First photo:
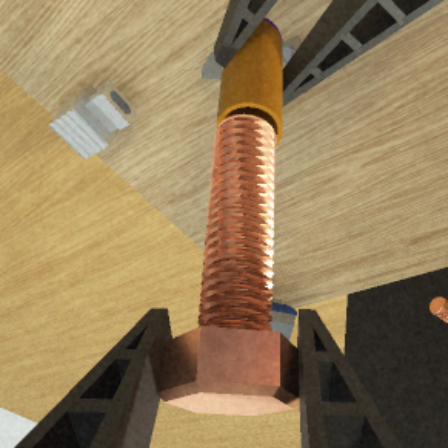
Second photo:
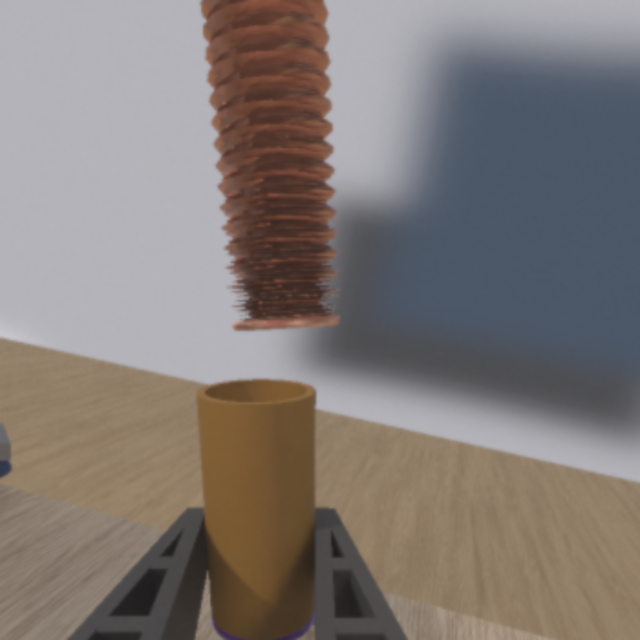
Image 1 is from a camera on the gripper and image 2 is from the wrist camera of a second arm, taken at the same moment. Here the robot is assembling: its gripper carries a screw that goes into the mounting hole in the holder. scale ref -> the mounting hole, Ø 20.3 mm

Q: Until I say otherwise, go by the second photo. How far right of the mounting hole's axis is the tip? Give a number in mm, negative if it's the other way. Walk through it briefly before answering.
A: Tip at (286, 327), mounting hole at (256, 390)
Gap along the axis ≈ 12.9 mm
Pushed straight in, it lands at (287, 398)
Its miss has a component of 30.7 px right
Scale that way ≈ 5.21 px/mm
Offset = 30.7 / 5.21 = 5.9 mm
Final answer: 5.9
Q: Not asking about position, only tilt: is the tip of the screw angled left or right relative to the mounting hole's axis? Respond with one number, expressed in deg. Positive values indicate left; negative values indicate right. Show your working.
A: Tip at (286, 327)
30 mm back along its center line: (273, 141)
If it were straight, that would be at (284, 136)
The difference has a component of 10.3 px left
At about 6.16 px/mm, that's 10.3 / 6.16 = 1.7 mm
Its rear end leans asin(1.7 / 30) = 3° that way, so its tip points right
Final answer: -3
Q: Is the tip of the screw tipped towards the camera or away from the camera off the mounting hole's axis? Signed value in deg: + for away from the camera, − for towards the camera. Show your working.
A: Tip at (286, 327)
30 mm back along its center line: (273, 141)
If it were straight, that would be at (284, 136)
The difference has a component of 3.5 px away from the camera
At about 1.34 px/mm, that's 3.5 / 1.34 = 2.6 mm
Its rear end leans asin(2.6 / 30) = 5° that way, so its tip points towards the camera
Final answer: -5
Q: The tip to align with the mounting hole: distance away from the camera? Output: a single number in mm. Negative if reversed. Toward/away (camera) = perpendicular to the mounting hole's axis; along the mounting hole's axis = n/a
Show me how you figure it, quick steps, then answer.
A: The second photo: tip at (286, 327), mounting hole at (256, 390)
The first photo: tip at (245, 134), mounting hole at (249, 130)
Let g be the gap along the axis, d the offset away from the second photo's camera, and s the offset to the right in the second photo
s ≈ 5.9 mm
In the second photo it looks 11.0 mm out along the axis: 0.98 g + 0.21 d - 0.01 s = 11.0
In the first photo it looks -1.1 mm across the axis (right is positive): -0.52 d - 0.86 s = -1.1
Solving: g = 12.9 mm, d = -7.6 mm
Final answer: 7.6
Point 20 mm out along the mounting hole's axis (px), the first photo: (247, 172)
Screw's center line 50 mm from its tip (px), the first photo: (237, 275)
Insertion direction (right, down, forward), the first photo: [0.02, -0.85, 0.53]
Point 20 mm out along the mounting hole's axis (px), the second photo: (253, 284)
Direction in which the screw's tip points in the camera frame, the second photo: [0.06, 0.97, 0.25]
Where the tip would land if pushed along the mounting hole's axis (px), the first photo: (247, 108)
